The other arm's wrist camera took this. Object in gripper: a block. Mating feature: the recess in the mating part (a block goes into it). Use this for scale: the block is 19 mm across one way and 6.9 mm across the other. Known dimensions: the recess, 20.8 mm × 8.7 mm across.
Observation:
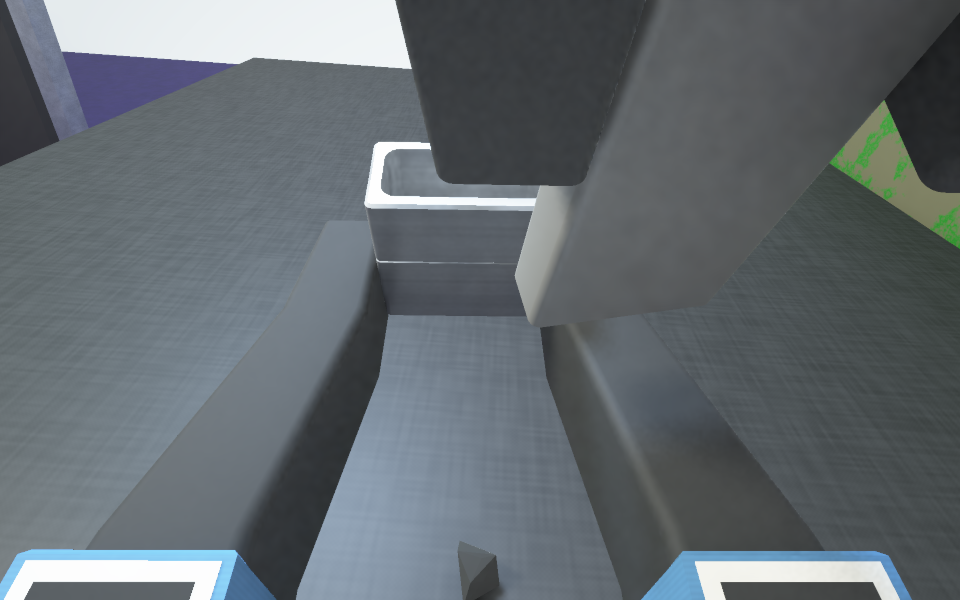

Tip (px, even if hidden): [610, 289]
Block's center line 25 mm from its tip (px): [743, 55]
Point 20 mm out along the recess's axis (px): [468, 9]
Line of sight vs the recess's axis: 48°
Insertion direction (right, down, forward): [-0.03, 0.57, 0.82]
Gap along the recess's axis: 2.7 mm
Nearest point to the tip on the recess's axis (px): [465, 155]
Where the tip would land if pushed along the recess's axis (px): [604, 304]
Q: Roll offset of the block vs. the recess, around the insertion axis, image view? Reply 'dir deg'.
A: ccw 12
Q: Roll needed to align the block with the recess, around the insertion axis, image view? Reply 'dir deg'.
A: cw 12
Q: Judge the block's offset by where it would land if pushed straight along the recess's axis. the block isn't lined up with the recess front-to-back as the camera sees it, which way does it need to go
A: back, away from the camera
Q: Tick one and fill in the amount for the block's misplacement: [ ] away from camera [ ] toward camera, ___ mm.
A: Toward camera, 16.8 mm
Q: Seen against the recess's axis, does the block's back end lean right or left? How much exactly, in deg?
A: Right, 5°
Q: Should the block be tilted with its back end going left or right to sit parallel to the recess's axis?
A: Left
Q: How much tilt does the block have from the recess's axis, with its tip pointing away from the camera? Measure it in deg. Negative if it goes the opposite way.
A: 0
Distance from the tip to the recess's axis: 24.6 mm
